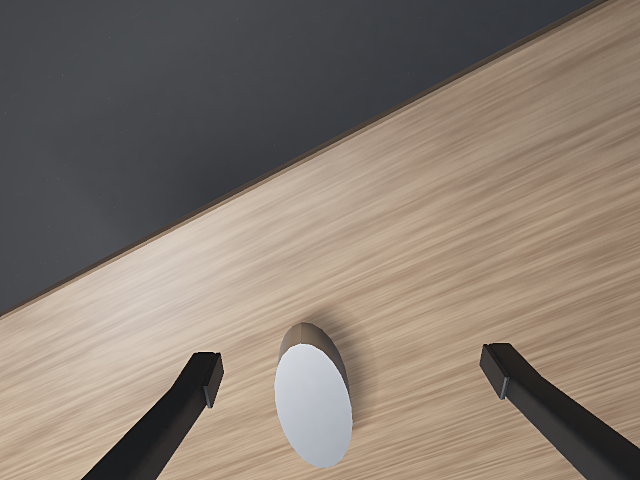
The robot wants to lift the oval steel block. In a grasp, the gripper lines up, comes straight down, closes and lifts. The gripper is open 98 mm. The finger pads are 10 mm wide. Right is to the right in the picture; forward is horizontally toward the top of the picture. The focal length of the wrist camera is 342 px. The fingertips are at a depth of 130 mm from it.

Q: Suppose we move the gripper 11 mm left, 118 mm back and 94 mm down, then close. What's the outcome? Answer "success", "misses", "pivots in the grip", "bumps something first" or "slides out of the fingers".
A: success
